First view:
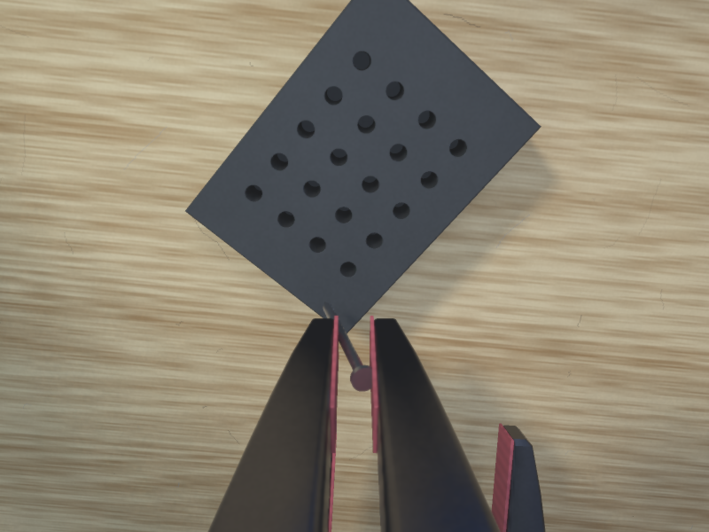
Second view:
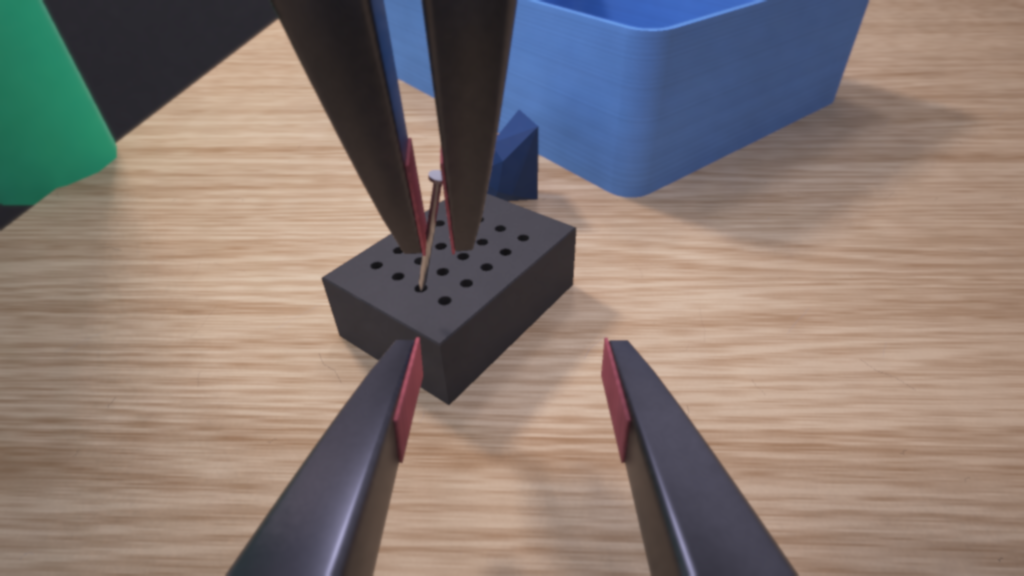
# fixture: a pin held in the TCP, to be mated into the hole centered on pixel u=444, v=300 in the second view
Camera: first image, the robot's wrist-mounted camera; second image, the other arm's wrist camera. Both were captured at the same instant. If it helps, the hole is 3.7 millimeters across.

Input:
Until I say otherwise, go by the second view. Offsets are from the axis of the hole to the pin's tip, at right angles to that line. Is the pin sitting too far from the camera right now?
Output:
No
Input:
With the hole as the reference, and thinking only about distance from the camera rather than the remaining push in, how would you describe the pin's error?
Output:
Closer to the camera than the target
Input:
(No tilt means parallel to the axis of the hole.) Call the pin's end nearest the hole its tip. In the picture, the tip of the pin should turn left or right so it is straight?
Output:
right
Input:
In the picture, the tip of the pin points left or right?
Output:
left
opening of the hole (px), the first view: (348, 269)
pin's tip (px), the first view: (324, 302)
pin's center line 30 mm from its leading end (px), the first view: (358, 368)
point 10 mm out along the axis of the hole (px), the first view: (347, 285)
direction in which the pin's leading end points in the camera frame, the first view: [-0.24, -0.32, 0.92]
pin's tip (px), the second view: (421, 290)
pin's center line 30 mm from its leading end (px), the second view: (436, 190)
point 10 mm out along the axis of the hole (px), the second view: (440, 271)
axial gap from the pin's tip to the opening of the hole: 7.9 mm
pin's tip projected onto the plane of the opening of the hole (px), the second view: (425, 313)
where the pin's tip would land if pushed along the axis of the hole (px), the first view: (326, 289)
